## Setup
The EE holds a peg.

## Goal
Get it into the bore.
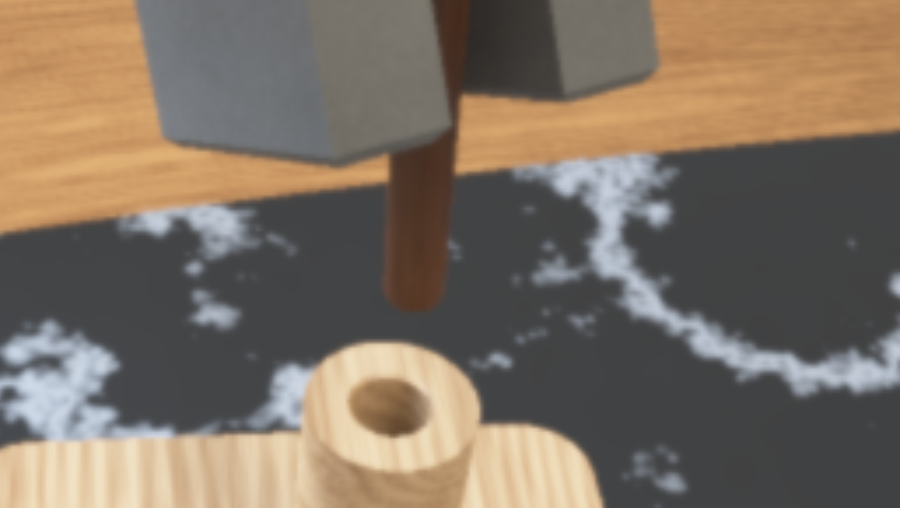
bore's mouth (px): [391, 404]
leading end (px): [414, 287]
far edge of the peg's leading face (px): [417, 262]
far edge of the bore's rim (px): [395, 376]
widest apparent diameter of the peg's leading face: 61 px
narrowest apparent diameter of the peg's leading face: 50 px
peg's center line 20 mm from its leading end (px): [422, 150]
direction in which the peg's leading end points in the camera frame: [0.12, 0.44, 0.89]
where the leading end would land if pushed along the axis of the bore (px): [411, 306]

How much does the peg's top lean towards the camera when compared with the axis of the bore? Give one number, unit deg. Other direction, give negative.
14

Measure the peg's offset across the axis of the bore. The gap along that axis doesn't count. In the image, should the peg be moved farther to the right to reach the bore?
No

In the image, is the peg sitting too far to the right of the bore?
Yes

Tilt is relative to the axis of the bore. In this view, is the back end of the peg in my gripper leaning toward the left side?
Yes

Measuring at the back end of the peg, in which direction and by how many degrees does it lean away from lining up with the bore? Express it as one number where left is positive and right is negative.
+2°

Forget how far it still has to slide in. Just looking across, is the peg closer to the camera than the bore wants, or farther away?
farther away
